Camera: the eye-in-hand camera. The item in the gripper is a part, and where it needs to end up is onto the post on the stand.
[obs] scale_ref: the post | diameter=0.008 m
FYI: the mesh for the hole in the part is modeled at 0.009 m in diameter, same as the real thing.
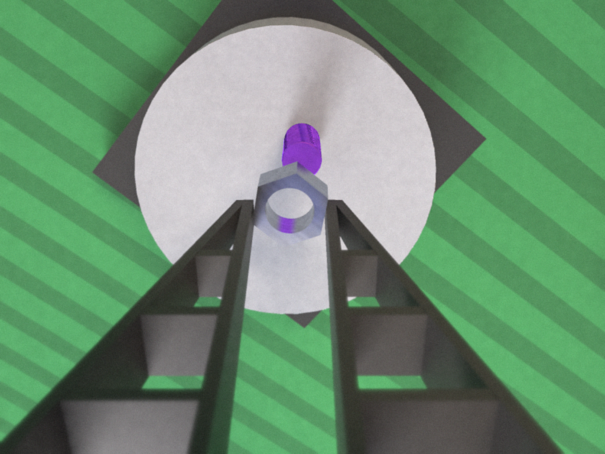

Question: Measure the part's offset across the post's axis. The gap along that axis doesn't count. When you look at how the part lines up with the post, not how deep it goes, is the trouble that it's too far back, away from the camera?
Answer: Yes
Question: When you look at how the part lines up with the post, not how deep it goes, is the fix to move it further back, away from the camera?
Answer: No
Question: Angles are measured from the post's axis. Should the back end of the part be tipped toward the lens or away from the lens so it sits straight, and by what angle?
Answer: Toward the lens, 3°
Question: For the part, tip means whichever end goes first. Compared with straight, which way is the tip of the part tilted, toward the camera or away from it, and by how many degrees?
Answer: Toward the camera, 3°
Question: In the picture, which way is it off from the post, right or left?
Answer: left
